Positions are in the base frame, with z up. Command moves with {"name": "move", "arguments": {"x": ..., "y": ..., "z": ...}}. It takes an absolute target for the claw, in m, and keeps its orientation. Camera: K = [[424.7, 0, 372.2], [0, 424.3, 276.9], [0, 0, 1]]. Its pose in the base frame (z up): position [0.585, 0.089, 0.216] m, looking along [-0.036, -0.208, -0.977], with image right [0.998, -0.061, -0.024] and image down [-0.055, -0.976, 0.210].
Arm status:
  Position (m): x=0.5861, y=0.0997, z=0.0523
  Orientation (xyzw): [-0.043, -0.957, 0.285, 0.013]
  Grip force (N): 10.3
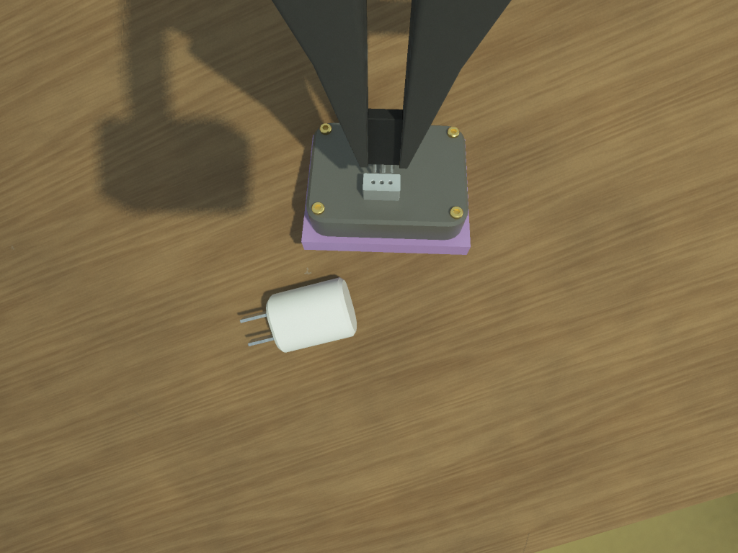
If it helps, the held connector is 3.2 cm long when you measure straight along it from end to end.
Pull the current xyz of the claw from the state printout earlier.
x=0.5861, y=0.0997, z=0.0523
